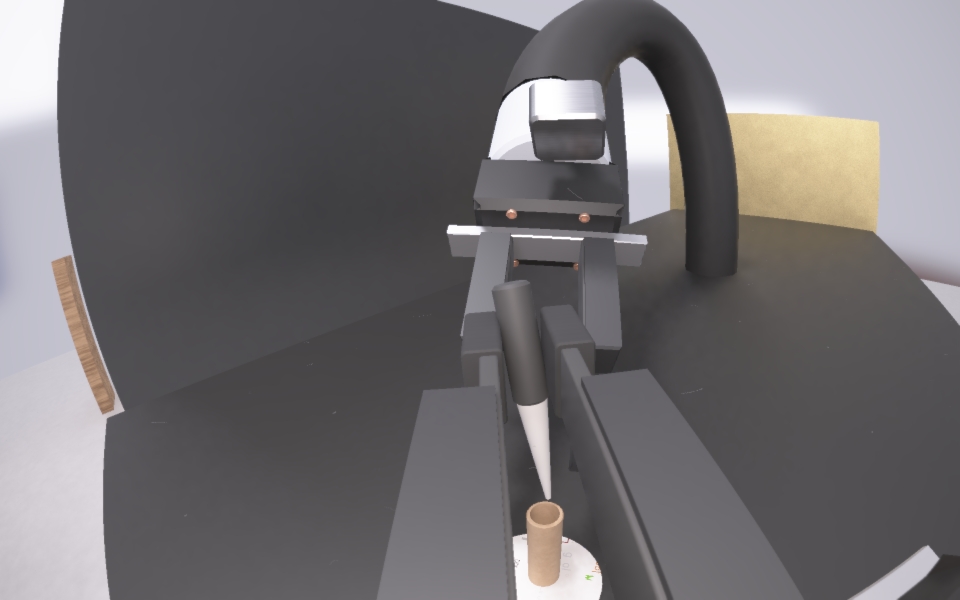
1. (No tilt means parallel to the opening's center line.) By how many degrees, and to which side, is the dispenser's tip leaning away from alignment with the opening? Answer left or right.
7.8 degrees, right
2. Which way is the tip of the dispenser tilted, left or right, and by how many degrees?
Right, 7.8 degrees
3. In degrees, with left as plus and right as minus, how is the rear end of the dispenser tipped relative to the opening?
+7.8°
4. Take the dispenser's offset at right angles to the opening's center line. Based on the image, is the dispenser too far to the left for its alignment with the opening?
No
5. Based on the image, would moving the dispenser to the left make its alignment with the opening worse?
No
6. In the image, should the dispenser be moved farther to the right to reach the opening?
No
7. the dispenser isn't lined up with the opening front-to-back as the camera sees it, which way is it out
back, away from the camera
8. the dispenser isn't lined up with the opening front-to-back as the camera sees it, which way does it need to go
forward, toward the camera
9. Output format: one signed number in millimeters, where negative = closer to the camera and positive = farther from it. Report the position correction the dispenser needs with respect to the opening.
-2.9
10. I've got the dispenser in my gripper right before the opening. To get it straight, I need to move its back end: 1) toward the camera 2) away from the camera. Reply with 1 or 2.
1
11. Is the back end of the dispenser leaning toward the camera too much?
No
